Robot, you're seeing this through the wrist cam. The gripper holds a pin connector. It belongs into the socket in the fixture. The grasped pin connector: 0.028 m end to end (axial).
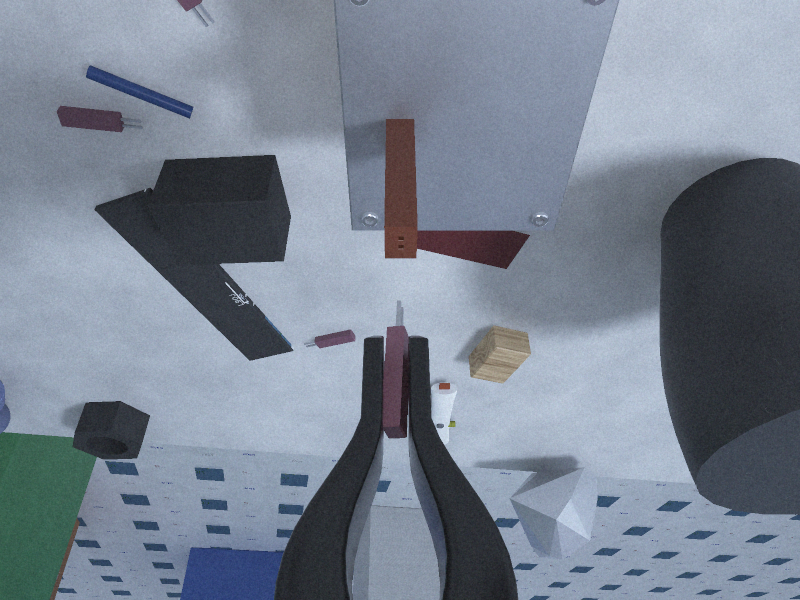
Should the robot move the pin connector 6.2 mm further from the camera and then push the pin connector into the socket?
No. That move goes the wrong way. Swing the pin connector's rear end 3° to the right and 5° nearer to the camera, pivoting on its tip. Roll it 12° clockwise, as seen from its rear end. Shift the pin connector 6.2 mm nearer to the camera. Then guide it straight in.
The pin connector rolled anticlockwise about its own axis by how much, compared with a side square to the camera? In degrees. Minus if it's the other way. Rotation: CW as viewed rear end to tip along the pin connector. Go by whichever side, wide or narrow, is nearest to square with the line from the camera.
+14
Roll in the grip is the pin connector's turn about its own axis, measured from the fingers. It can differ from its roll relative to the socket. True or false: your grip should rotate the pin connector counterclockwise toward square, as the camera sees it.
False
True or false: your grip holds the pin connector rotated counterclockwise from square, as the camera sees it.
True
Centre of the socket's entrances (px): (400, 243)
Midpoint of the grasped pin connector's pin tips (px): (400, 304)
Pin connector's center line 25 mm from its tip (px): (394, 418)
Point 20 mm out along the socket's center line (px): (401, 318)
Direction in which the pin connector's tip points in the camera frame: [0.05, -0.83, 0.56]
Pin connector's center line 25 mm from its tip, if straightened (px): (401, 413)
